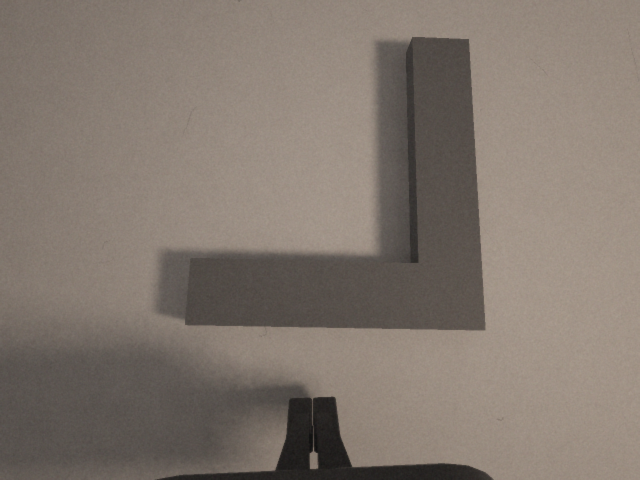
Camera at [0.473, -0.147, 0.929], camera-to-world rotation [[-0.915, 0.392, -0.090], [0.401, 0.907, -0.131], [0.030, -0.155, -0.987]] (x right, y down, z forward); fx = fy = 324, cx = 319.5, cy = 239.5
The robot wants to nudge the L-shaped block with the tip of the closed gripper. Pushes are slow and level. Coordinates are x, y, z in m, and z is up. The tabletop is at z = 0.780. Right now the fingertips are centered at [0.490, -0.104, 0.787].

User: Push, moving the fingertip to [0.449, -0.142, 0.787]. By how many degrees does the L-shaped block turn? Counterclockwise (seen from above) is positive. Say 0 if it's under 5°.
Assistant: 0
